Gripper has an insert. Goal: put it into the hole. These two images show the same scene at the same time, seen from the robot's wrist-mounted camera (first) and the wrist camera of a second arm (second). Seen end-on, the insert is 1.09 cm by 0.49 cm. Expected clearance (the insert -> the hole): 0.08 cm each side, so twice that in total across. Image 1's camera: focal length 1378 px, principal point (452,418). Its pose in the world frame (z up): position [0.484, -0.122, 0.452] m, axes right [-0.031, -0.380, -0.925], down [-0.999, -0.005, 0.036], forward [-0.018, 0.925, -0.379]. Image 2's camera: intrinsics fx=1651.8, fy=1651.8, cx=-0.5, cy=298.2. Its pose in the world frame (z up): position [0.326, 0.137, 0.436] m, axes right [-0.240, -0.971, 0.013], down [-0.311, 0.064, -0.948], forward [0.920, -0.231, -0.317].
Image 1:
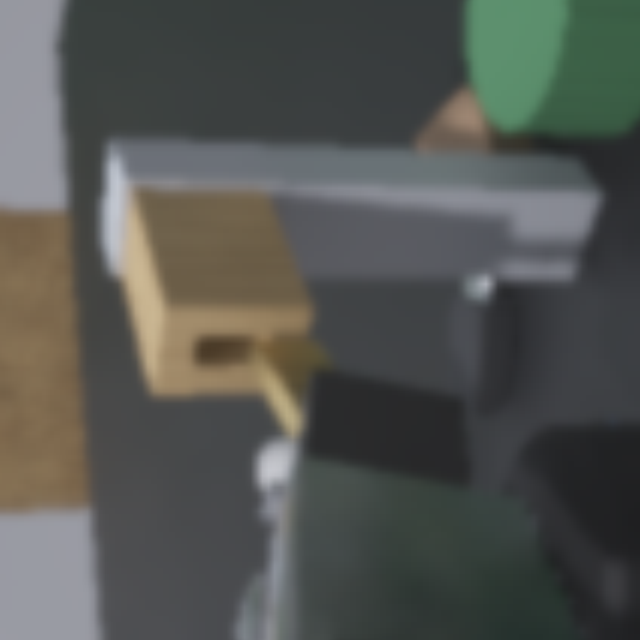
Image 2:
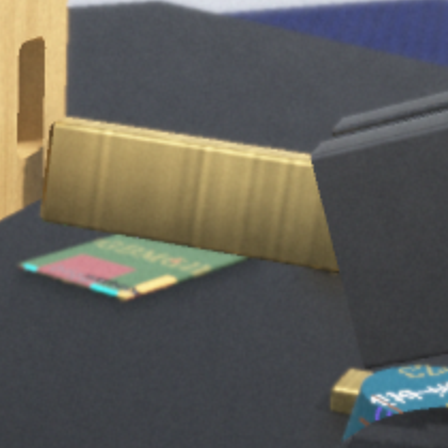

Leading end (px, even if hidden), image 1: (283,352)
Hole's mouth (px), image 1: (232,350)
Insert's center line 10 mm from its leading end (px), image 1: (303,384)
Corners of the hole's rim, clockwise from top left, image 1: (195,335), (274,334), (268,365), (191,367)
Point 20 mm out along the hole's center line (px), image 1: (259,434)
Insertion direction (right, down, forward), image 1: [-0.31, -0.66, 0.69]
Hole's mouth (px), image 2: (31,97)
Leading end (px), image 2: (49,168)
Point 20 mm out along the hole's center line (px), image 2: (210,118)
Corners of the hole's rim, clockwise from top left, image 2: (18,43), (45,34), (43,149), (16,161)
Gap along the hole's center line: 1.9 mm
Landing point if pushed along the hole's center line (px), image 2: (33,166)
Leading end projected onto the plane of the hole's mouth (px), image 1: (280,345)
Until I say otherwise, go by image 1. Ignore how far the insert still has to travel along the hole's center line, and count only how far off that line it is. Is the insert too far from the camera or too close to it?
Too far from the camera, by 2.0 mm.
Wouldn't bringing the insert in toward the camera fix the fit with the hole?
Yes
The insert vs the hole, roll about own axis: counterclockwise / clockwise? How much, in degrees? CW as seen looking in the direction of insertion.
4.5° clockwise
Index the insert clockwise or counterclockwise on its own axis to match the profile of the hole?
Counterclockwise
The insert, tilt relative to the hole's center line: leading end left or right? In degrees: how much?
7.2° left
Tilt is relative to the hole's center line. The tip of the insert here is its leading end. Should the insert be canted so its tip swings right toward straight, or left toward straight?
Right
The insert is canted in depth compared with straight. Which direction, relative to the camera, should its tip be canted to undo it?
Toward the camera
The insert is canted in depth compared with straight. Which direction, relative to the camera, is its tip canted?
Away from the camera
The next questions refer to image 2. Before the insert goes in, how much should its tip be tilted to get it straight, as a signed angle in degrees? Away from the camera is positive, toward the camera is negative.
+9.6°
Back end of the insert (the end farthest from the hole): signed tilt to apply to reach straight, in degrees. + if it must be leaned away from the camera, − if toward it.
-9.6°
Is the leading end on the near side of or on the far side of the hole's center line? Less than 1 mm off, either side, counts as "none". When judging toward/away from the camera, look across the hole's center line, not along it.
Far side
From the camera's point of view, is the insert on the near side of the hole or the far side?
The far side.
